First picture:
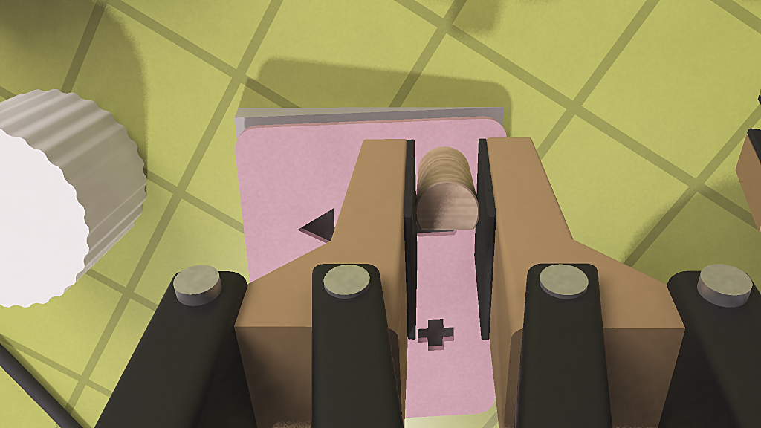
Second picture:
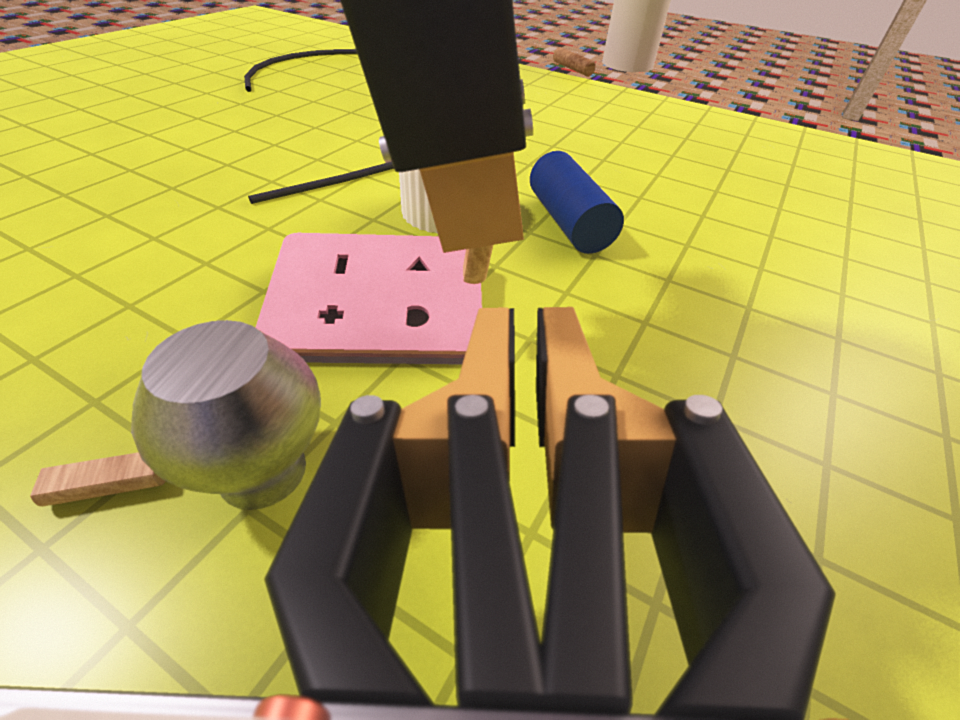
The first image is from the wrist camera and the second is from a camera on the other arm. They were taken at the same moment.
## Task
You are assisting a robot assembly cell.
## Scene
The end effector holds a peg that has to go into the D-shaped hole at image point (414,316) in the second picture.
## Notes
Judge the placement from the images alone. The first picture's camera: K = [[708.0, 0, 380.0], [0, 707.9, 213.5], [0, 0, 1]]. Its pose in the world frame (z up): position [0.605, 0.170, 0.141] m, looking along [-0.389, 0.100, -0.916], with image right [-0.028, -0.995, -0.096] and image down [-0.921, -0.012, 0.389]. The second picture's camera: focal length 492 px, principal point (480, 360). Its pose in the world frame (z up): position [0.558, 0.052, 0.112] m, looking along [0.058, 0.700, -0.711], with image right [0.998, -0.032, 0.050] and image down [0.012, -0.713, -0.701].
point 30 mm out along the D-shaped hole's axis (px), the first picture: (458, 296)
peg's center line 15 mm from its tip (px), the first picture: (445, 193)
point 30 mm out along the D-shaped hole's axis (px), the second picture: (409, 242)
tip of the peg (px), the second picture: (471, 275)
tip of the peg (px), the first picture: (443, 171)
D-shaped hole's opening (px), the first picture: (436, 223)
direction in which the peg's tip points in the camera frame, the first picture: [0.07, -0.28, 0.96]
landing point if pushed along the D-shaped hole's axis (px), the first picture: (432, 141)

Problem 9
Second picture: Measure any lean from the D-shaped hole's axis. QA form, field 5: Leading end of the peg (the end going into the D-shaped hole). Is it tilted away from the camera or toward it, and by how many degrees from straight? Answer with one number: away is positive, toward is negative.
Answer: -6.3°
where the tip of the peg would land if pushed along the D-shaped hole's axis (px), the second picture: (469, 314)
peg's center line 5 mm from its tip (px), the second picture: (474, 261)
